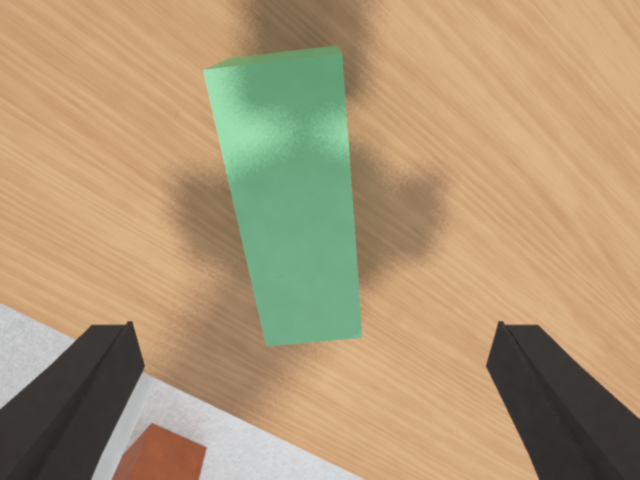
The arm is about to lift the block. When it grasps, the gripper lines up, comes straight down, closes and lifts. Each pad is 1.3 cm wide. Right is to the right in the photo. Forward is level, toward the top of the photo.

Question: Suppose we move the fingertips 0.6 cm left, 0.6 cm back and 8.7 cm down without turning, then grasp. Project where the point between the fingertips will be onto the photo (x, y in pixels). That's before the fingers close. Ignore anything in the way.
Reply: [301, 204]

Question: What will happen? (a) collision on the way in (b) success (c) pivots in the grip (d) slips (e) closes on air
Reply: b
